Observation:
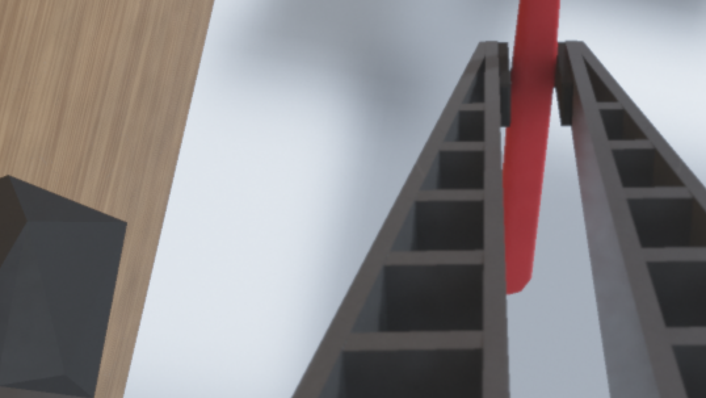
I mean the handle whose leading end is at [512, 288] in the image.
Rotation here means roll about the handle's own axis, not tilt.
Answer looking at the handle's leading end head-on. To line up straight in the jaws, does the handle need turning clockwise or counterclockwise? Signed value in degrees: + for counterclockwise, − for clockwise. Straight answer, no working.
17
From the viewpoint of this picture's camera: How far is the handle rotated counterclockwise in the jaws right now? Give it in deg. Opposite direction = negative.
17
